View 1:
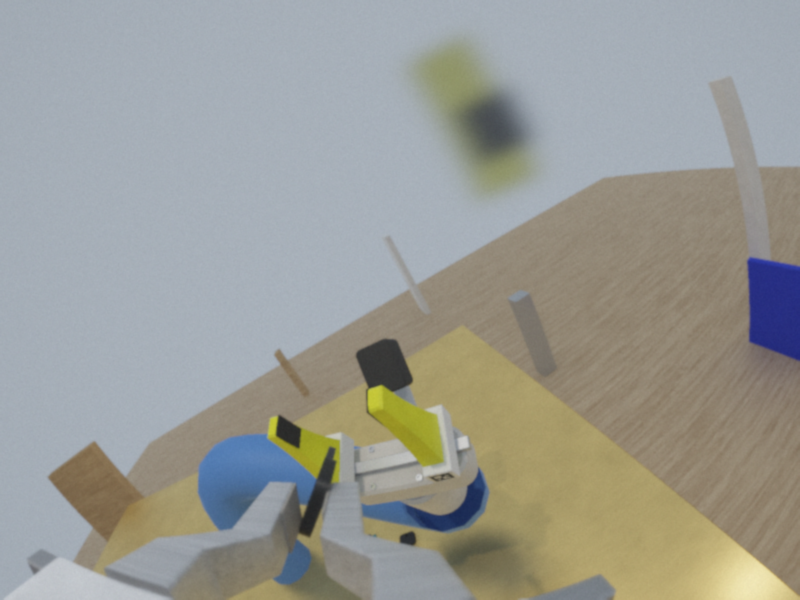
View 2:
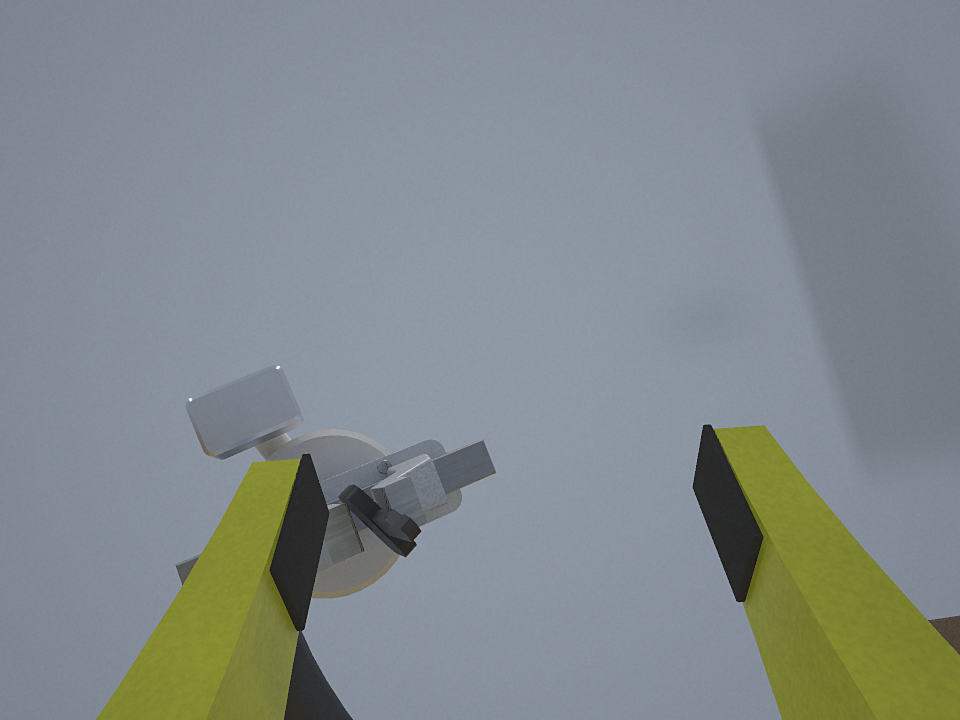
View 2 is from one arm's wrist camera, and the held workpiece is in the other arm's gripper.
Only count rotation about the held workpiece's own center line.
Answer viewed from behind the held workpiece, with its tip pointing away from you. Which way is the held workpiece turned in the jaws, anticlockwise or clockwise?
clockwise
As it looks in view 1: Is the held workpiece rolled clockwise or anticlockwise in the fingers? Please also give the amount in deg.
clockwise, 25°
